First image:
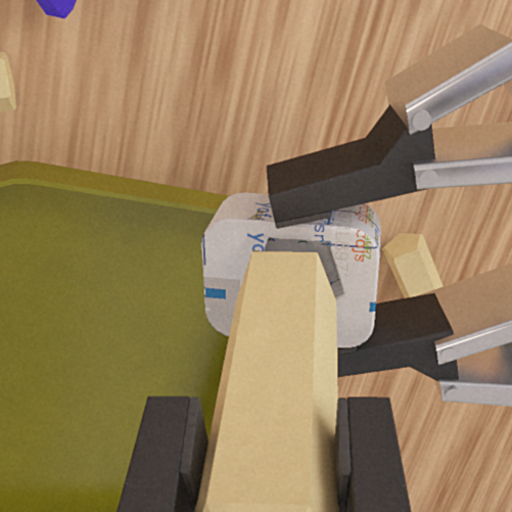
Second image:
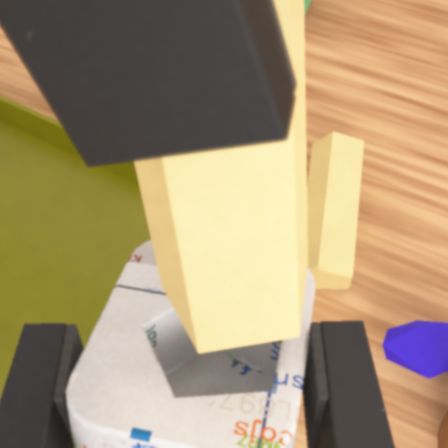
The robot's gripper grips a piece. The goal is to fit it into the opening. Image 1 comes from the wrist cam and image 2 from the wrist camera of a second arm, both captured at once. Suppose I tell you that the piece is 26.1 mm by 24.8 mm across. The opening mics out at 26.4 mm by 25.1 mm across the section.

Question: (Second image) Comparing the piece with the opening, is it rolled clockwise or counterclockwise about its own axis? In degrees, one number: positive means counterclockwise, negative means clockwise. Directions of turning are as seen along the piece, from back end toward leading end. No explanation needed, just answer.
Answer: 1
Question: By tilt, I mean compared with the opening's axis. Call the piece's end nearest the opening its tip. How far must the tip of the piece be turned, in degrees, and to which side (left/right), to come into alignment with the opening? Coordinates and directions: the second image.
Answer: 7 degrees, left
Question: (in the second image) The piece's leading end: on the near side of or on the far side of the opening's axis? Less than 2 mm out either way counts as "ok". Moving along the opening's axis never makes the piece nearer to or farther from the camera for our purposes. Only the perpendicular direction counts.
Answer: ok
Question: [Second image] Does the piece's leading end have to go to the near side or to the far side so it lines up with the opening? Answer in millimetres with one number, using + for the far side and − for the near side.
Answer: -1.1
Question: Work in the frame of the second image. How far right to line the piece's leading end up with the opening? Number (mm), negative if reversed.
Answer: -3.4
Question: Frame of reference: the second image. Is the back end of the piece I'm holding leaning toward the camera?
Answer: Yes.
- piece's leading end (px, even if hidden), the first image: [285, 285]
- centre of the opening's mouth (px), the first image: [297, 277]
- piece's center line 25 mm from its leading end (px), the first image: [279, 351]
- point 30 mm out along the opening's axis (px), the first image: [279, 341]
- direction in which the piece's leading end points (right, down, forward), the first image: [0.06, -0.54, 0.84]
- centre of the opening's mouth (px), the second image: [217, 340]
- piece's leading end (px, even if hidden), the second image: [239, 296]
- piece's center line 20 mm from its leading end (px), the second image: [229, 210]
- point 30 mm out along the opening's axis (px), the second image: [222, 206]
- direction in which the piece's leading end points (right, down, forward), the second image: [0.09, 0.78, 0.62]
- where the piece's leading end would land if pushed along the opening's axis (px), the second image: [236, 336]
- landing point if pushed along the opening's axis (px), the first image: [291, 266]
